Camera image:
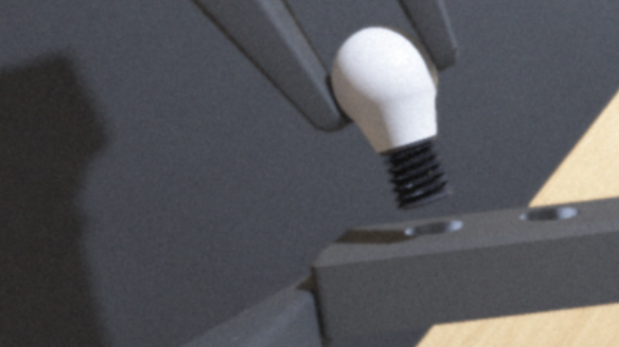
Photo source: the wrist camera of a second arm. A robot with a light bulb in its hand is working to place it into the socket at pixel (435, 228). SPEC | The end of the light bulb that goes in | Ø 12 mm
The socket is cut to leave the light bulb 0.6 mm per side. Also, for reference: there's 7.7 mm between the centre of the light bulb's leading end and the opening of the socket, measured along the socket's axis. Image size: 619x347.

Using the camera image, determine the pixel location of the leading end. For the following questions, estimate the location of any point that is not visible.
(426,200)
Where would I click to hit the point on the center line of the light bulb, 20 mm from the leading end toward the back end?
(393,103)
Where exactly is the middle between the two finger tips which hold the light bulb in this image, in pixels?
(394,96)
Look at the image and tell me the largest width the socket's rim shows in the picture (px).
60
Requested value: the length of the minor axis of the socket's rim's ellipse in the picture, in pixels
11
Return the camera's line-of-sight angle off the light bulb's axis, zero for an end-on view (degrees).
82
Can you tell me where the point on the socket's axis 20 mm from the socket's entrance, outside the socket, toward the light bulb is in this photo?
(423,137)
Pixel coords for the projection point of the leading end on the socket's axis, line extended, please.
(430,193)
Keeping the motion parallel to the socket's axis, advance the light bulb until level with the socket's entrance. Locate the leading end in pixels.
(431,238)
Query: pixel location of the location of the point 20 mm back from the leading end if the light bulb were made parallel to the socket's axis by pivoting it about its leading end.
(412,99)
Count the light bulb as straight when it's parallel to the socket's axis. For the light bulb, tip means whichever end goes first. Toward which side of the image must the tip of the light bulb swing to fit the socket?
Left
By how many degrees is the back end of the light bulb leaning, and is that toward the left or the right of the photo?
11°, toward the left.
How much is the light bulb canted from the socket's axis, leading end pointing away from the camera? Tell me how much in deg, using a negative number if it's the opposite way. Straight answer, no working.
1
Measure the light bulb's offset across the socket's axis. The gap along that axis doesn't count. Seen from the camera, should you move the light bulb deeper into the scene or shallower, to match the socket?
Deeper
